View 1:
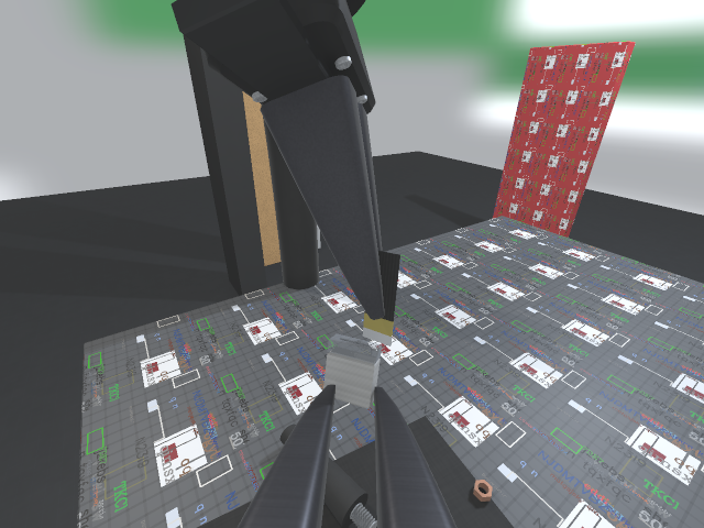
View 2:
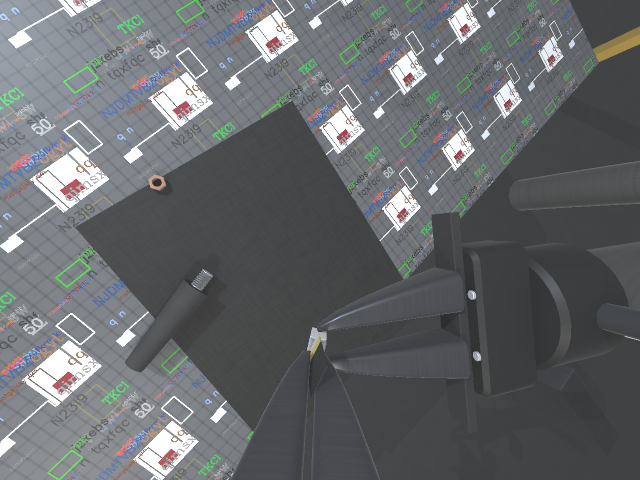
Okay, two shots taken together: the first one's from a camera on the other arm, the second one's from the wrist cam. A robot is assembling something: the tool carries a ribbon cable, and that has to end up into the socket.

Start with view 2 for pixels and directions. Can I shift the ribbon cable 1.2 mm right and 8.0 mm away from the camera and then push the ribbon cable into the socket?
No. Tilt the ribbon cable's rear end 6° left, pivoting on its tip. Roll it 14° counterclockwise, as seen from its rear end. Then make that move, and guide it straight in.
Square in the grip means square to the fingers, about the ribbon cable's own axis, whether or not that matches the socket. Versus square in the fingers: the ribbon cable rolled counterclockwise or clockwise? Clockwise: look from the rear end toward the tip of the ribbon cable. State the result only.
Clockwise
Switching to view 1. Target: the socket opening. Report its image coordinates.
(355, 342)
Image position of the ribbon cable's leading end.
(376, 340)
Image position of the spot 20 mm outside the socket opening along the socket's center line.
(361, 292)
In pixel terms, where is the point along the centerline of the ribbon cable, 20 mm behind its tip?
(381, 292)
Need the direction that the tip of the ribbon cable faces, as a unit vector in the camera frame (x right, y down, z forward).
[-0.07, 0.97, 0.24]
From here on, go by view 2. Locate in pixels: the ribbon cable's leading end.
(313, 346)
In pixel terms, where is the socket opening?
(313, 362)
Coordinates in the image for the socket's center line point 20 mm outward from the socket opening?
(311, 380)
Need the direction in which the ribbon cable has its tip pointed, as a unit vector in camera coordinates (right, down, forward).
[-0.09, 0.00, 1.00]
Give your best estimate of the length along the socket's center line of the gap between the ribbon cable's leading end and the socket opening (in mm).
1.8 mm
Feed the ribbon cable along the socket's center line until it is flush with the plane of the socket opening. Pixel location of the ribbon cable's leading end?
(313, 344)
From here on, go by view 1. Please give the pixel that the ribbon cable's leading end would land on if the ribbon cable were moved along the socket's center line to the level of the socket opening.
(376, 345)
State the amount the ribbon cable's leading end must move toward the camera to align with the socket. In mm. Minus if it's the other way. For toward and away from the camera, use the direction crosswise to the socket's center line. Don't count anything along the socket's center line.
-0.2
